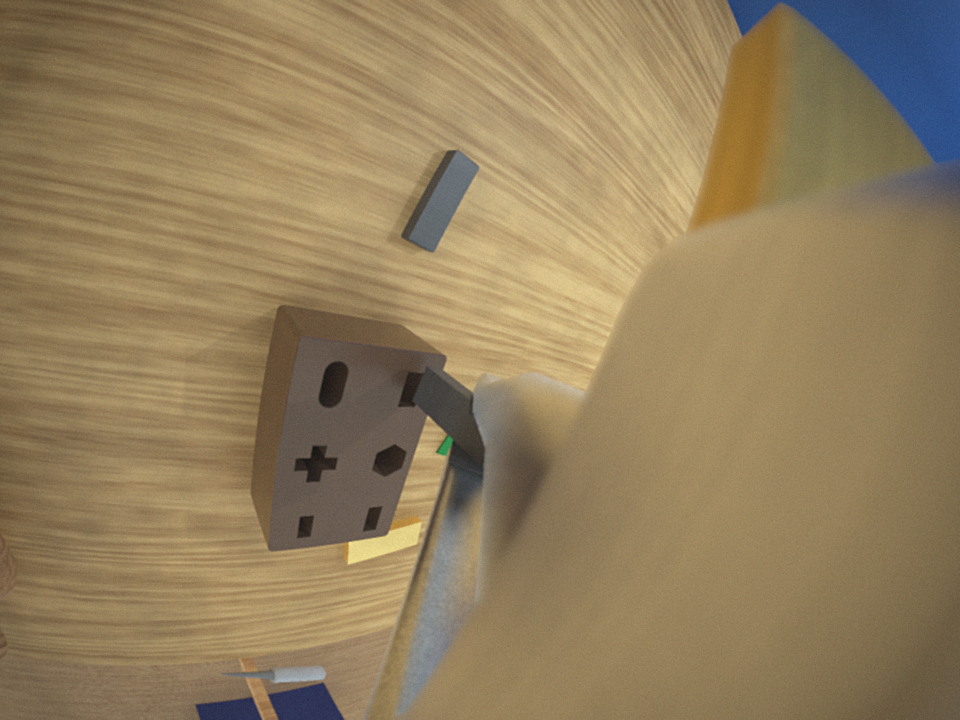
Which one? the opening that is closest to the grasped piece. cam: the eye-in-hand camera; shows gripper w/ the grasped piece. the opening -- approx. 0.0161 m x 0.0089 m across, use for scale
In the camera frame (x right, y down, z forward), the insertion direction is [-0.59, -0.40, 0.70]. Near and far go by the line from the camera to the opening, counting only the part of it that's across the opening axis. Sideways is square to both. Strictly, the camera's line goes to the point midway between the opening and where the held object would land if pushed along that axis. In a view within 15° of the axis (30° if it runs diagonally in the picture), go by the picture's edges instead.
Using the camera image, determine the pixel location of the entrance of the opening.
(411, 390)

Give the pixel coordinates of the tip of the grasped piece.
(426, 384)

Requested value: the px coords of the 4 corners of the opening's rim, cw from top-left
(408, 371), (426, 373), (414, 407), (397, 406)

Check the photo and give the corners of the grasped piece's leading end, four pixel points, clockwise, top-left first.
(426, 367), (439, 370), (426, 400), (413, 398)

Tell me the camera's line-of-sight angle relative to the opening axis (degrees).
41.4°

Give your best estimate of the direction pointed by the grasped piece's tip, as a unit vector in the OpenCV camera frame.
[-0.59, -0.40, 0.71]

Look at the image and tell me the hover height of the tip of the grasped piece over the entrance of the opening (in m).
0.0062 m

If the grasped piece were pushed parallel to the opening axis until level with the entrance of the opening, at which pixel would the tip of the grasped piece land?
(418, 377)

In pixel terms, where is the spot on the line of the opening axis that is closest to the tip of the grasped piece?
(419, 397)

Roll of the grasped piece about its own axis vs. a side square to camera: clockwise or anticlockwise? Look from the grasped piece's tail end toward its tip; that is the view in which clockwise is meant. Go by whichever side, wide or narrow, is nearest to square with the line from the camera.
anticlockwise

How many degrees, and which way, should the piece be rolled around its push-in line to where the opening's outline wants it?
5.3° counterclockwise.

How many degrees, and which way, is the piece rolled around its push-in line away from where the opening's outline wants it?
5.3° clockwise.
